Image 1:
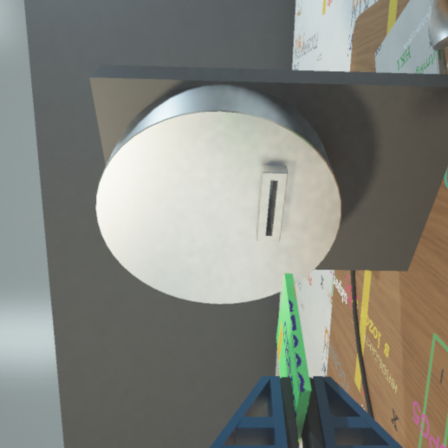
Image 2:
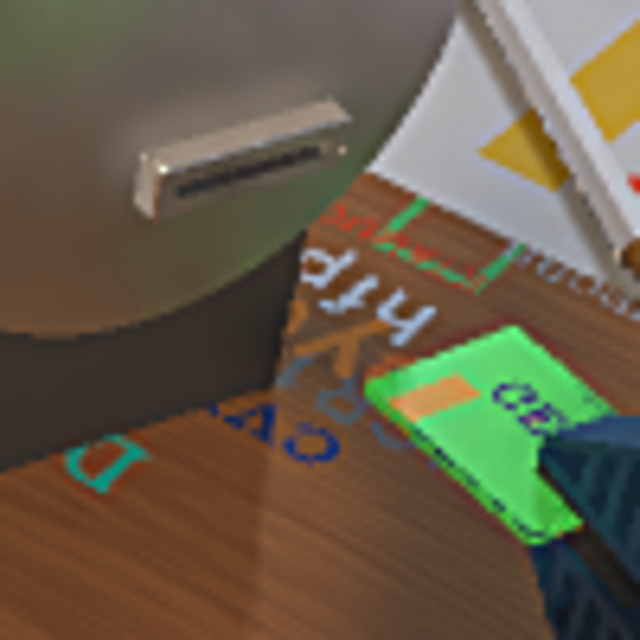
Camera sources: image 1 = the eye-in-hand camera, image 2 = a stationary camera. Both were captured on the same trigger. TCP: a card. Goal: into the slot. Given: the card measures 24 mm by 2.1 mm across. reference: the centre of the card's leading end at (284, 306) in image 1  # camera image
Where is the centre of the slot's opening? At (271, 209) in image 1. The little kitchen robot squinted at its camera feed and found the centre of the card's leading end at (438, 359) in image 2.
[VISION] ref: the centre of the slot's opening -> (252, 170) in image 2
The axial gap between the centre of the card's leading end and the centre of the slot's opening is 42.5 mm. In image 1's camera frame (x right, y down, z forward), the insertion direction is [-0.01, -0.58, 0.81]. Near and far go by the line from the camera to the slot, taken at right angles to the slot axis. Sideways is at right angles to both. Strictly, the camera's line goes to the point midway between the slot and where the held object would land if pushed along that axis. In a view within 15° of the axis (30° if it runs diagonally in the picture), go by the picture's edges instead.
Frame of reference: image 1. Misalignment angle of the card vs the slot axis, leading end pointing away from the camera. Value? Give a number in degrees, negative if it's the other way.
4

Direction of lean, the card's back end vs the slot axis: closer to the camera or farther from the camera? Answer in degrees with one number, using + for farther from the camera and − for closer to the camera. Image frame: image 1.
-4

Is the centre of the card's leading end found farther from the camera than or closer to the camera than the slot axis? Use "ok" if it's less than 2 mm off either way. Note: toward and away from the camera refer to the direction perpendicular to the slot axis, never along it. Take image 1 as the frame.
ok
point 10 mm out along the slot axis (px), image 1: (273, 228)
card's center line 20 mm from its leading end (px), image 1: (292, 373)
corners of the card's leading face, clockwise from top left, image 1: (284, 272), (292, 272), (283, 336), (276, 336)
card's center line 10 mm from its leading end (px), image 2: (490, 404)
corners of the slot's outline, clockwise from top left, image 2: (177, 185), (329, 140), (326, 155), (174, 200)
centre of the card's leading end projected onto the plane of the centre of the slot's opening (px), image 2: (252, 171)
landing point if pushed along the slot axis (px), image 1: (272, 209)
